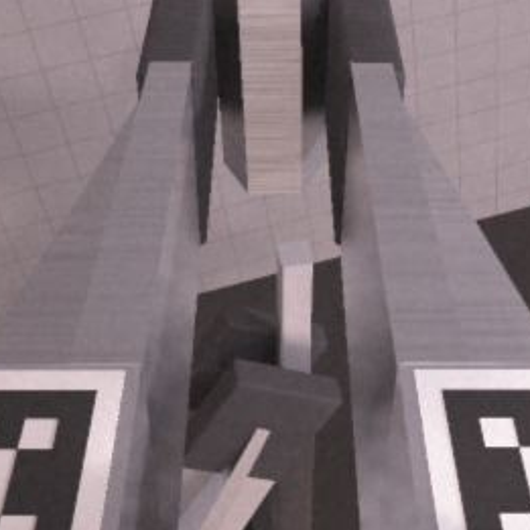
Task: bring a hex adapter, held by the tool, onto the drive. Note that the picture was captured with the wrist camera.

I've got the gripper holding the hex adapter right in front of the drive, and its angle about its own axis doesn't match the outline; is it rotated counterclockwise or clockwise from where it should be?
It's rotated 9° clockwise from where it should be.
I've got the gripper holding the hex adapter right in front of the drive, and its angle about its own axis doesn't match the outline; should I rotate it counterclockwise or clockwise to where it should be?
Rotate it 9° counterclockwise.
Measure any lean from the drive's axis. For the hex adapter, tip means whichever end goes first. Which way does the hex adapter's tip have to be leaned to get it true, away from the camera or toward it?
Toward
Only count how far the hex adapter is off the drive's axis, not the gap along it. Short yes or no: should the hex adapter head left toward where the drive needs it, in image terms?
No
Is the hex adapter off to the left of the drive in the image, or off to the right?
It's off to the left.
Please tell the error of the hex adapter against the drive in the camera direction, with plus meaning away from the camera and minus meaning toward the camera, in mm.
-24 mm
